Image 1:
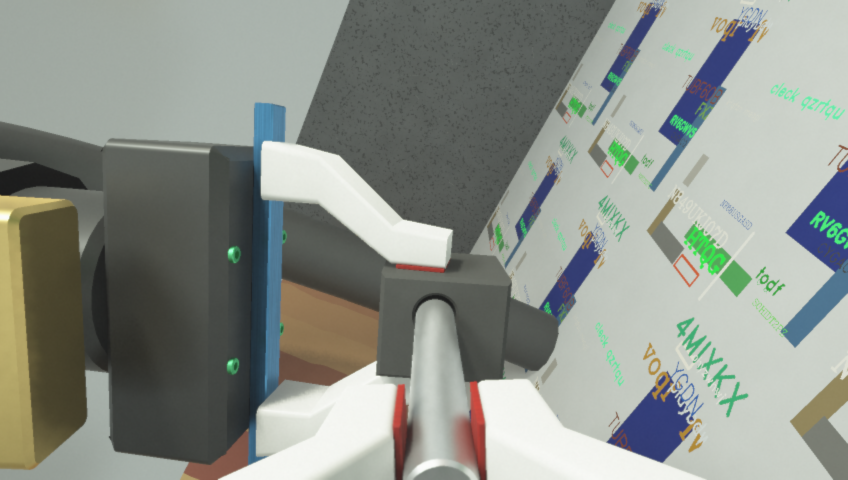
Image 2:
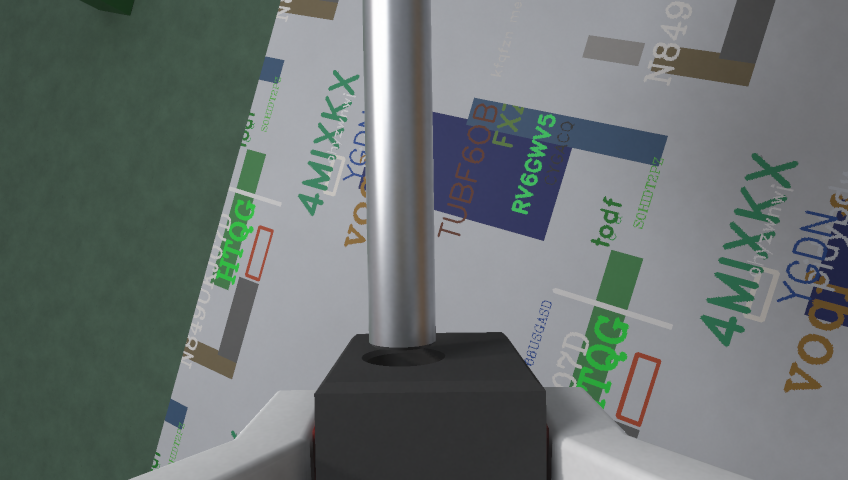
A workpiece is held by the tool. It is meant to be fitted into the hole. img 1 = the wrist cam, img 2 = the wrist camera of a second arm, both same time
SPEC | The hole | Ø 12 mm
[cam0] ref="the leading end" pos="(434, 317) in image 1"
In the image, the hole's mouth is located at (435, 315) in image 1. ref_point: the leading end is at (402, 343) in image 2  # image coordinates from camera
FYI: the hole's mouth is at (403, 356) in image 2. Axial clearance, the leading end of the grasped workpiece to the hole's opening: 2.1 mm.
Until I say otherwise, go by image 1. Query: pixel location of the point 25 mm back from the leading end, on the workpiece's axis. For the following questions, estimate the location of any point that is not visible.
(436, 347)
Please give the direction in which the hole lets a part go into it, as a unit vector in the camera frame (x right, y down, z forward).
[0.01, -0.17, 0.99]
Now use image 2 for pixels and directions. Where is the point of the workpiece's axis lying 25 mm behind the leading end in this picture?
(399, 189)
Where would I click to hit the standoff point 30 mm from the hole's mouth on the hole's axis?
(400, 170)
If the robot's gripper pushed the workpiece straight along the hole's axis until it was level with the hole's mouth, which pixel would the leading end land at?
(402, 356)
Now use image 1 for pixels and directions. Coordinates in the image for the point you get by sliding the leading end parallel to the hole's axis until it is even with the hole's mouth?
(434, 315)
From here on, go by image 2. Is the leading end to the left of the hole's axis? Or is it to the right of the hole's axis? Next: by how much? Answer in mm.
0.1 mm left
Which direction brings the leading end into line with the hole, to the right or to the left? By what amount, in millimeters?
0.1 mm right
